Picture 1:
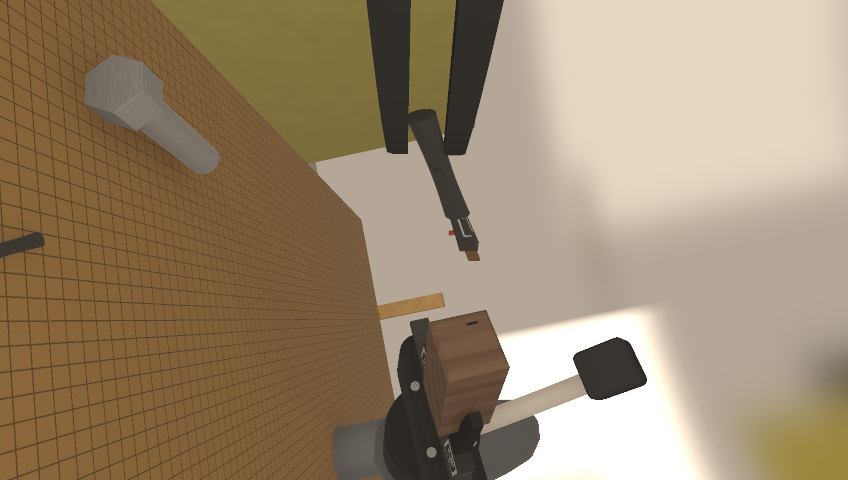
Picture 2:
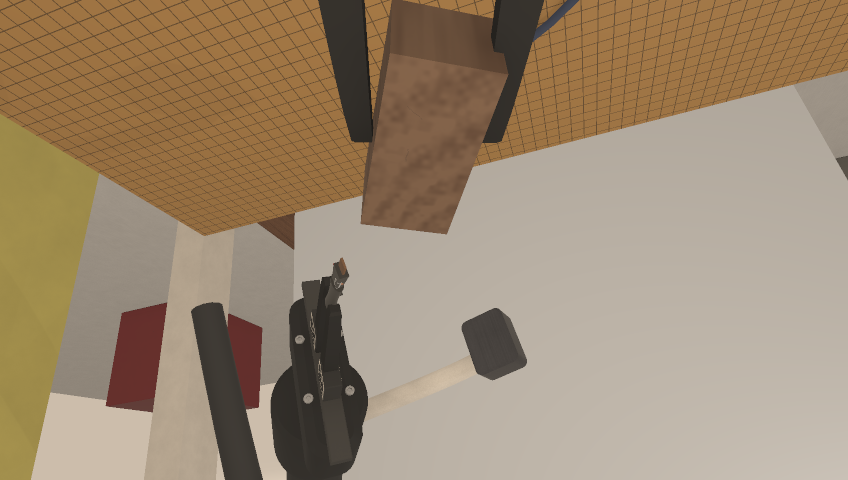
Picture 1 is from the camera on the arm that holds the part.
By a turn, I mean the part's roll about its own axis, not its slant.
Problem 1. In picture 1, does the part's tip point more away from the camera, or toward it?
Away

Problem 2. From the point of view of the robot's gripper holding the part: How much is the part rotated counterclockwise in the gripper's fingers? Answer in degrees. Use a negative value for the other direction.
-11.0
